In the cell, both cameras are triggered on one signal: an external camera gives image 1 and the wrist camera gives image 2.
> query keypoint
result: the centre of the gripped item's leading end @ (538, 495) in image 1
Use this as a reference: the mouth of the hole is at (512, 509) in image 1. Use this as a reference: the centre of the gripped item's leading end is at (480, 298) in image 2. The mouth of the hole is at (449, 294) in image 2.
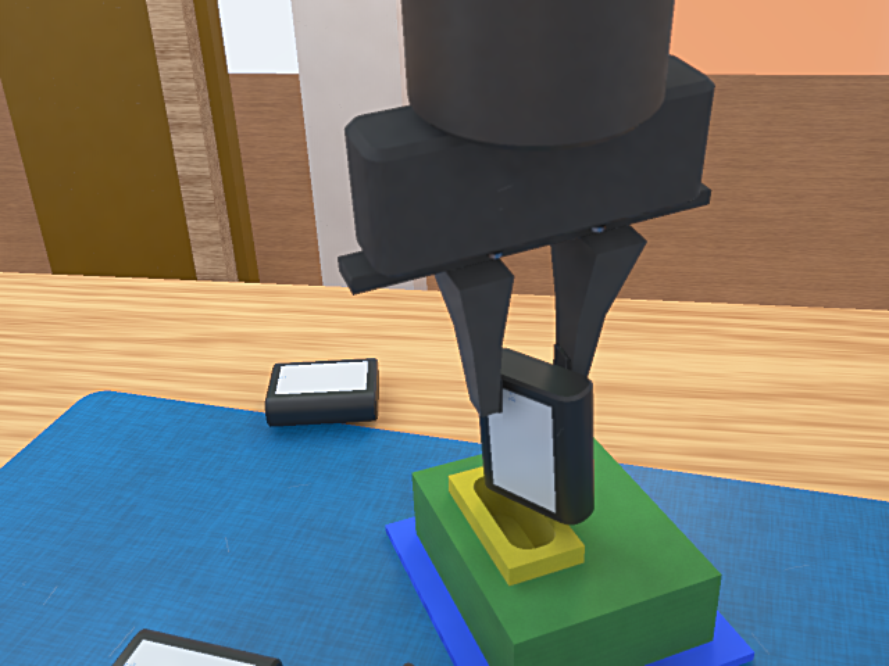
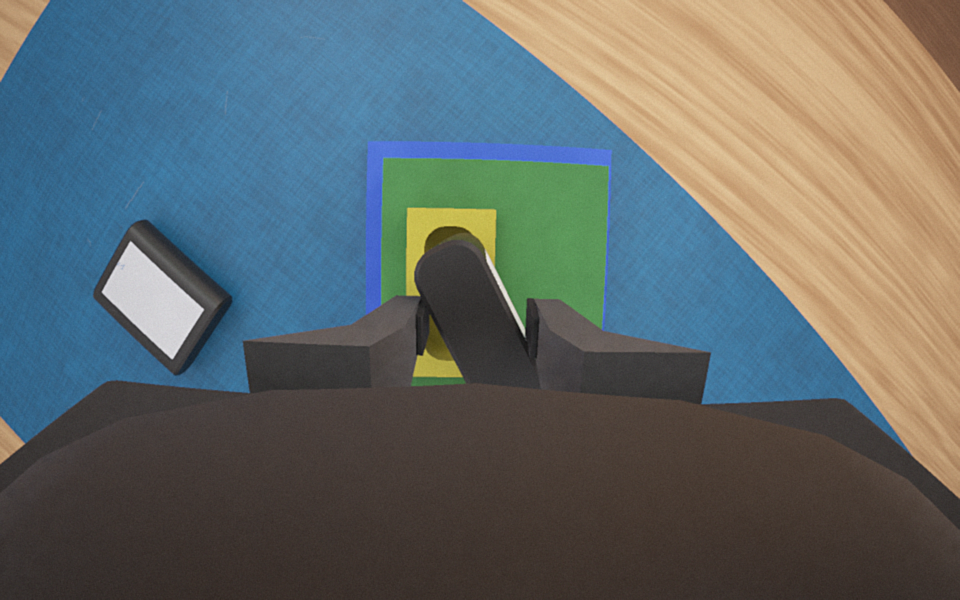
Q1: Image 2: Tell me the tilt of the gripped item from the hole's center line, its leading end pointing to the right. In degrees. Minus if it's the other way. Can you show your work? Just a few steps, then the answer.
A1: Leading end at (480, 298)
50 mm back along its center line: (481, 329)
If it were straight, that would be at (492, 328)
The difference has a component of 11.4 px to the left
At about 4.22 px/mm, that's 11.4 / 4.22 = 2.7 mm
Its back end leans asin(2.7 / 50) = 3° that way, so its leading end points to the right
So: 3
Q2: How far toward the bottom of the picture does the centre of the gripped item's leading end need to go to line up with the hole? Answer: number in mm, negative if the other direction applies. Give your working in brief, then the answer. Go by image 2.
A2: Leading end at (480, 298), hole at (449, 294)
Gap along the axis ≈ 3.3 mm
Pushed straight in, it lands at (480, 296)
Its miss has a component of 2.5 px toward the bottom of the picture
Scale that way ≈ 2.98 px/mm
Offset = 2.5 / 2.98 = 0.8 mm
So: -0.8
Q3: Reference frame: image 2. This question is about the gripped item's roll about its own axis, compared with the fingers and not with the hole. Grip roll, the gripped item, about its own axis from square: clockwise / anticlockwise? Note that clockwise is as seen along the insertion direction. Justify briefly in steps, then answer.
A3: Across its leading end, its midline runs from (460, 308) to (500, 288)
Square in the fingers, that would run from (458, 297) to (503, 298)
So it's rolled about 28° anticlockwise
So: anticlockwise
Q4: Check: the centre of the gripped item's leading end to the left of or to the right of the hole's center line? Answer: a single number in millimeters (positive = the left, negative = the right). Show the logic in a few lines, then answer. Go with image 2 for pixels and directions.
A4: Leading end at (480, 298), hole at (449, 294)
Gap along the axis ≈ 3.3 mm
Pushed straight in, it lands at (480, 296)
Its miss has a component of 30.2 px to the right
Scale that way ≈ 3.01 px/mm
Offset = 30.2 / 3.01 = 10.0 mm
So: -10.0
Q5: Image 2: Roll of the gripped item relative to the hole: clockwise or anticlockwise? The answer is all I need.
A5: anticlockwise
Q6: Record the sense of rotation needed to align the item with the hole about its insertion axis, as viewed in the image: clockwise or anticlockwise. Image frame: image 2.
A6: clockwise
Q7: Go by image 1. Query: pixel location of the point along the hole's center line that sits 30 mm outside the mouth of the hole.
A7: (512, 442)
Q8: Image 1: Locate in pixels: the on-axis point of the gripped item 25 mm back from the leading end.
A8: (535, 442)
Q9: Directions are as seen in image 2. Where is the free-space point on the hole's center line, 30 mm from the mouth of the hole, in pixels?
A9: (449, 309)
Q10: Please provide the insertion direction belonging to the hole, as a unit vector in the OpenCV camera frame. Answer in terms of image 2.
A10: [-0.05, -0.14, 0.99]
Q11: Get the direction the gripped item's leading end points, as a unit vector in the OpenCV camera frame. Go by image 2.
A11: [0.00, -0.15, 0.99]
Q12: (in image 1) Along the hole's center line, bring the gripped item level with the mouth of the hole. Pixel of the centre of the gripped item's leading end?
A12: (538, 502)
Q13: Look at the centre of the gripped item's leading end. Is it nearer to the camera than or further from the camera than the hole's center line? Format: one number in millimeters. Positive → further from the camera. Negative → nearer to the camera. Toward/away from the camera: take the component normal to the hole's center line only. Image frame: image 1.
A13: 3.8
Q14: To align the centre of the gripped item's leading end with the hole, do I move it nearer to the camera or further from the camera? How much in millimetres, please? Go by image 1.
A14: 3.8 mm nearer
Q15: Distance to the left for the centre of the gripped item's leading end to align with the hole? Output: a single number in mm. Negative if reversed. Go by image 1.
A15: 9.3
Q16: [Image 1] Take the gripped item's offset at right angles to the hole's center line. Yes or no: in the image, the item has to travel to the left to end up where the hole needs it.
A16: Yes
